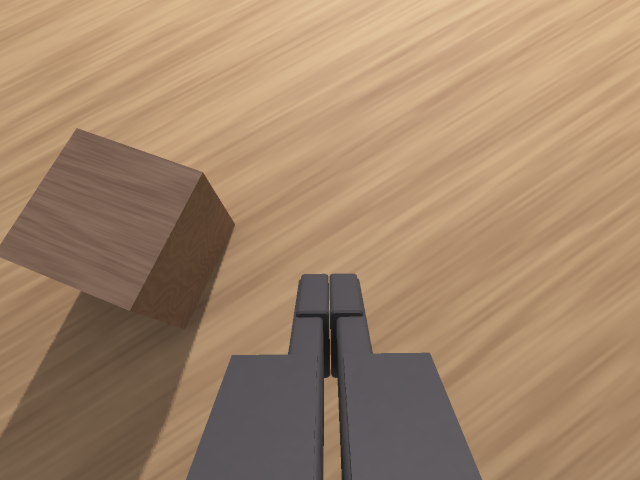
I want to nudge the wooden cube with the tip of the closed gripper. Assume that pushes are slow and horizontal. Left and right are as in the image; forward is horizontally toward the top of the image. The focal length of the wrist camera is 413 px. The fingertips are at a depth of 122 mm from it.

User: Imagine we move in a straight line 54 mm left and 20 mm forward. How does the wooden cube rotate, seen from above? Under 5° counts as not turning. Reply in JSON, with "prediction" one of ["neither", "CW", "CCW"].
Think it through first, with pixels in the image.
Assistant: The push goes from (329, 302) to (157, 238).
In the image, it goes mostly left.
The center of mass is at (135, 236). Projected to the push's height, it's at (112, 220).
The push's line passes through the center of mass.
Pushing left, through the center of mass, slides it with almost no turn.
Answer: {"prediction": "neither"}

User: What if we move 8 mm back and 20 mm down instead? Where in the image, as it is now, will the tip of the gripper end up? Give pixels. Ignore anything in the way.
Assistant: (329, 335)

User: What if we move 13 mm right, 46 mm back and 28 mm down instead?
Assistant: (371, 458)

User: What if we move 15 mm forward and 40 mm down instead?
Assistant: (329, 283)

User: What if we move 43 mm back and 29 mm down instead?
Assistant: (330, 448)
